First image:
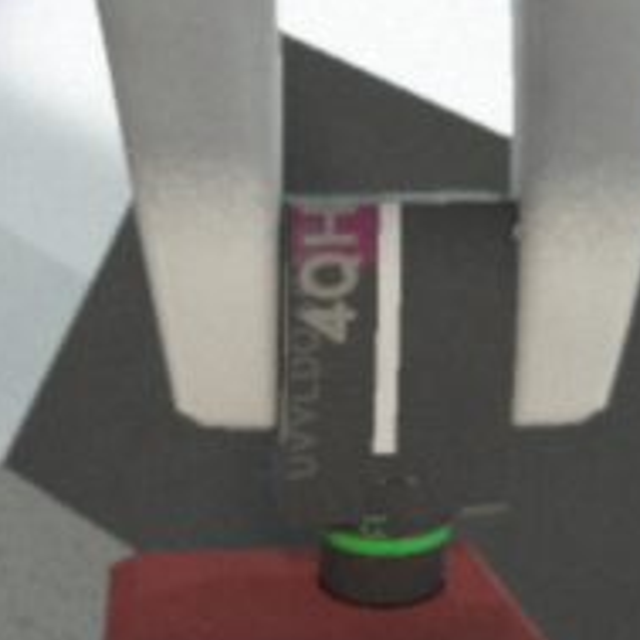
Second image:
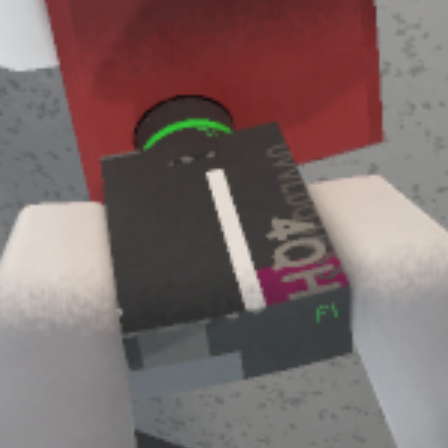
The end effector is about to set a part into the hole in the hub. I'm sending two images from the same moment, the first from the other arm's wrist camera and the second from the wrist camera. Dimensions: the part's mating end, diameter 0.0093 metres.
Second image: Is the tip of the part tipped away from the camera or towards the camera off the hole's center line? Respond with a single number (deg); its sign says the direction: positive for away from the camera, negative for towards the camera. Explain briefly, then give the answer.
Tip at (184, 135)
20 mm back along its center line: (222, 276)
If it were straight, that would be at (221, 275)
The difference has a component of 0.4 px away from the camera
At about 8.49 px/mm, that's 0.4 / 8.49 = 0.0 mm
Its rear end leans asin(0.0 / 20) = 0° that way
Answer: 0
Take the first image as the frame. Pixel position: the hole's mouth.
(381, 580)
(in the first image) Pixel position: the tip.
(381, 578)
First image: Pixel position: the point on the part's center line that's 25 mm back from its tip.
(394, 240)
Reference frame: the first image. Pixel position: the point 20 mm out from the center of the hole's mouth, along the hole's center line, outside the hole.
(393, 315)
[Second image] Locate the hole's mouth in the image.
(183, 134)
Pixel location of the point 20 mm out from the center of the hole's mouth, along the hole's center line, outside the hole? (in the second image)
(221, 274)
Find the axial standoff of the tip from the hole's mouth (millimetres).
0.2 mm
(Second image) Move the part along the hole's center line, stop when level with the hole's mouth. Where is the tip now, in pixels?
(183, 134)
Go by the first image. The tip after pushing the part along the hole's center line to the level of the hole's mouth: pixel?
(381, 580)
